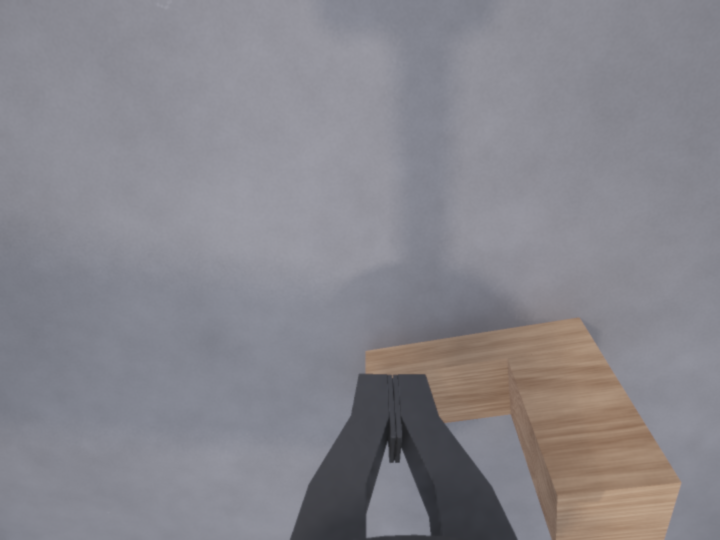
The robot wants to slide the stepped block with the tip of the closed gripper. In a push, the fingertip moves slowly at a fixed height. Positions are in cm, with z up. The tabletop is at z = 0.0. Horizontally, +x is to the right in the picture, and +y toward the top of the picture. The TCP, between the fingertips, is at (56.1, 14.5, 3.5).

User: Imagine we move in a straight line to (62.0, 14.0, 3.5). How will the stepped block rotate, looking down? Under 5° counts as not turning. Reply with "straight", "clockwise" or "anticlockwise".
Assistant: clockwise

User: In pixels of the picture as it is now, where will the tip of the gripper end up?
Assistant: (578, 400)

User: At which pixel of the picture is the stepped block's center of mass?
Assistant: (527, 409)
